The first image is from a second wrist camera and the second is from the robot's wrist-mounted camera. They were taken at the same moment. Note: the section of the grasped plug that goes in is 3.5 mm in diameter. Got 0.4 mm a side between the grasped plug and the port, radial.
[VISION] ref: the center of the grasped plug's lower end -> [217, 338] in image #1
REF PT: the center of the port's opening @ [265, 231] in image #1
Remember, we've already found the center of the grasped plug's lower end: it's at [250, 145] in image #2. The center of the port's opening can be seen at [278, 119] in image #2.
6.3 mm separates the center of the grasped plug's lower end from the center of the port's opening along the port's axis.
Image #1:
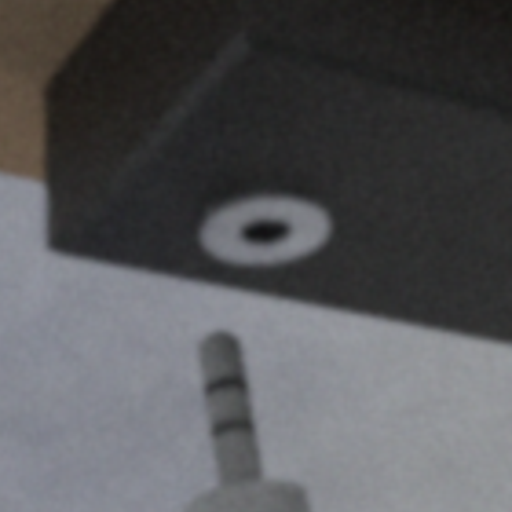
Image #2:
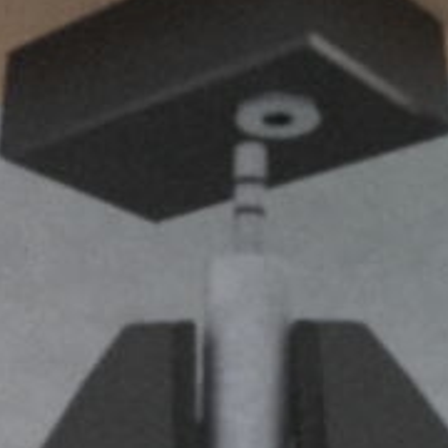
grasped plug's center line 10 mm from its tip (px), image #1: [237, 455]
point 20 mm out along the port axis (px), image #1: [289, 469]
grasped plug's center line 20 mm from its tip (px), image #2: [247, 320]
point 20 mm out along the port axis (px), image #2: [283, 277]
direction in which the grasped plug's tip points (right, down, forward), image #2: [0.04, -0.89, 0.45]
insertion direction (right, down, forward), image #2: [0.01, -0.86, 0.51]
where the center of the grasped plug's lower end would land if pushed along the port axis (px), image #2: [249, 97]
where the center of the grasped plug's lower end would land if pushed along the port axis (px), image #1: [212, 269]
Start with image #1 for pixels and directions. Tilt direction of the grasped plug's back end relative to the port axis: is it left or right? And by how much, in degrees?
4° right
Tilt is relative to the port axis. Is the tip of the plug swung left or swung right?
It's swung left.
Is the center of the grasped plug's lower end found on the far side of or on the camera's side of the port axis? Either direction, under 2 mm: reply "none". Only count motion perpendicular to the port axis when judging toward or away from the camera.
far side
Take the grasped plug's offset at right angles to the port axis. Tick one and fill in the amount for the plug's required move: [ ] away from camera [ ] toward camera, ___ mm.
Toward camera, 5.3 mm
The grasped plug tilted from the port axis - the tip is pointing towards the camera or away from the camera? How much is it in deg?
1° towards
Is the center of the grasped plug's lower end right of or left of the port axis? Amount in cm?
0.45 cm left
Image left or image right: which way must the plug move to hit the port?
Image right
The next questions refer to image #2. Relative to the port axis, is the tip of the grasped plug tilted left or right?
right
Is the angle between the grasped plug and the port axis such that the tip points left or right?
right
